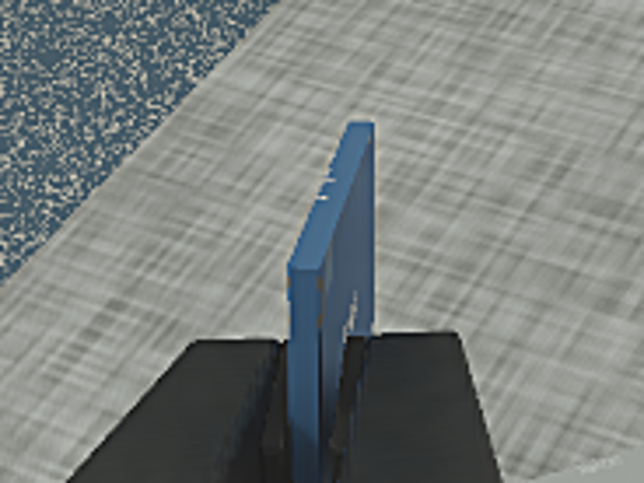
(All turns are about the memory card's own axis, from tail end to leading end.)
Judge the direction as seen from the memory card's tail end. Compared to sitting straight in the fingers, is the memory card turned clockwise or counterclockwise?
clockwise
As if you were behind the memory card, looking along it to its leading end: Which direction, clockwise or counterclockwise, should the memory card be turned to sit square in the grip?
counterclockwise
